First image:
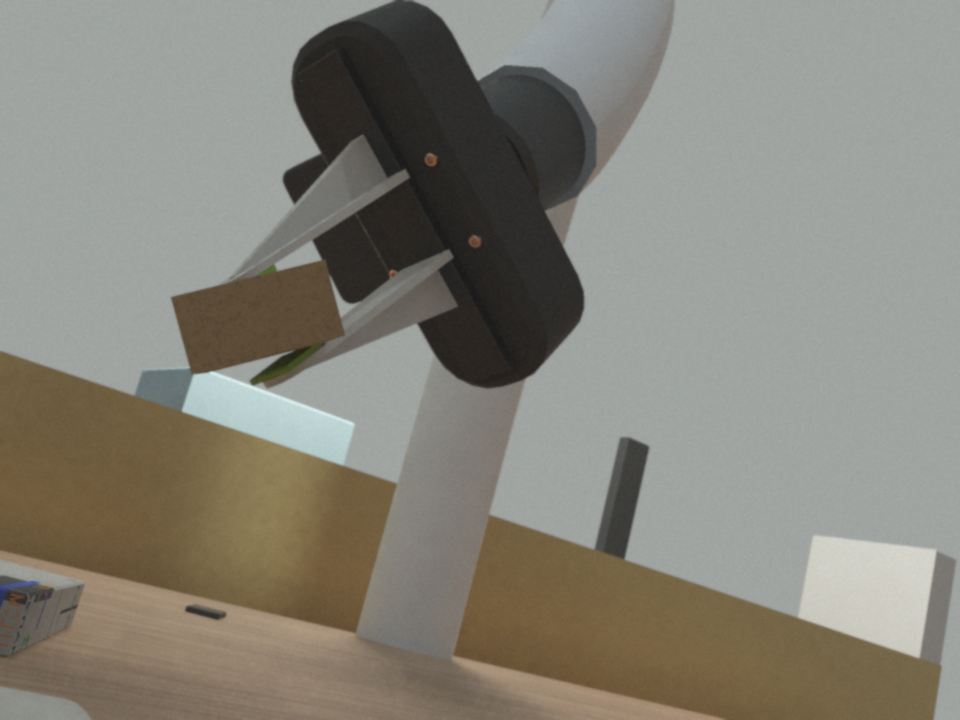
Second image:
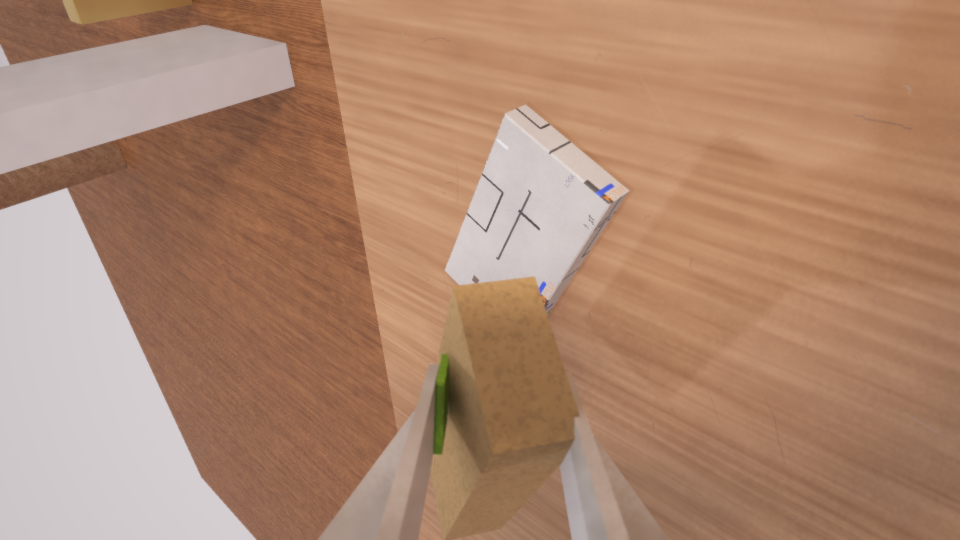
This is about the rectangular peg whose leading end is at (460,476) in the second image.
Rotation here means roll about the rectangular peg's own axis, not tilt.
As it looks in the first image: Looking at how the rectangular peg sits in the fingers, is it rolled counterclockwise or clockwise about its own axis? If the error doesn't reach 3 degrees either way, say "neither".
clockwise

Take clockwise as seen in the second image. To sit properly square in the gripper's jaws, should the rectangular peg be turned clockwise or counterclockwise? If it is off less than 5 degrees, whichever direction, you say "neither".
clockwise

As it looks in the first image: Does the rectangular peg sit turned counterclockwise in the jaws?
no

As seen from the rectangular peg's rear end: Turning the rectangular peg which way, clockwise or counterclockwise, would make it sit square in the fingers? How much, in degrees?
16.0 degrees clockwise
